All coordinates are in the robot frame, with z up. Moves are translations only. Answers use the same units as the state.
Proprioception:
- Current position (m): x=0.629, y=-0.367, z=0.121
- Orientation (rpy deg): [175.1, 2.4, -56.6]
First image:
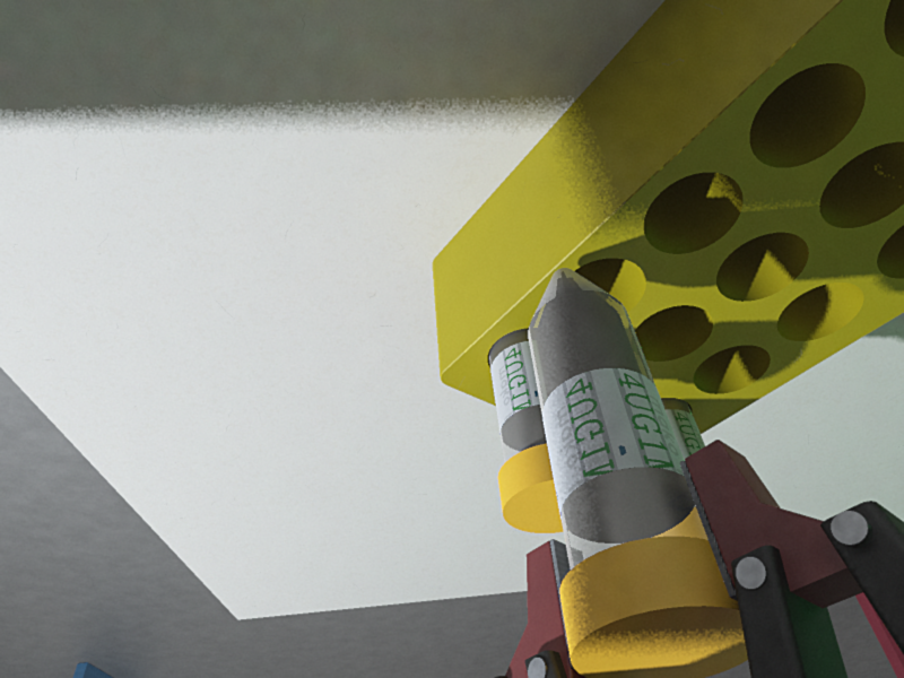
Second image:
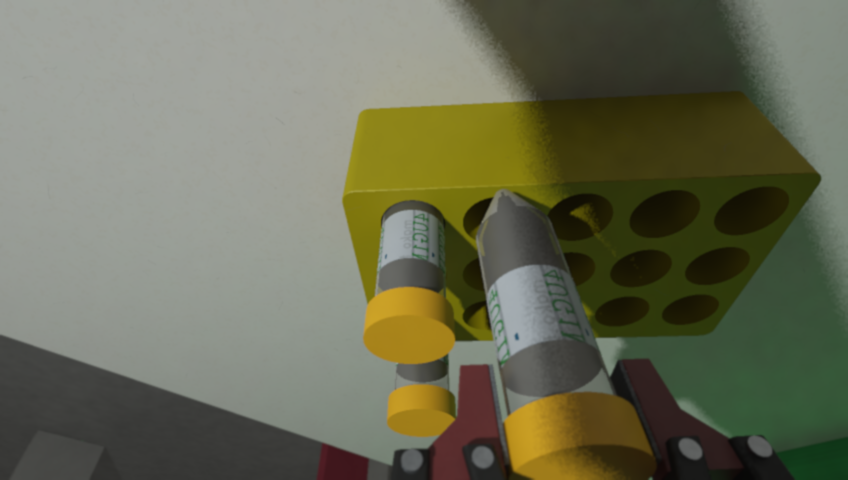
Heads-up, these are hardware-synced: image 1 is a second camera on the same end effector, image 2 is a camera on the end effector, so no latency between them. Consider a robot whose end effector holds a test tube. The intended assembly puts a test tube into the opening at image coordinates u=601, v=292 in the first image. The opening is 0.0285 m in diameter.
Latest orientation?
[175.1, 2.4, -56.6]
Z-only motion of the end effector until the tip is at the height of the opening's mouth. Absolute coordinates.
x=0.629, y=-0.367, z=0.114
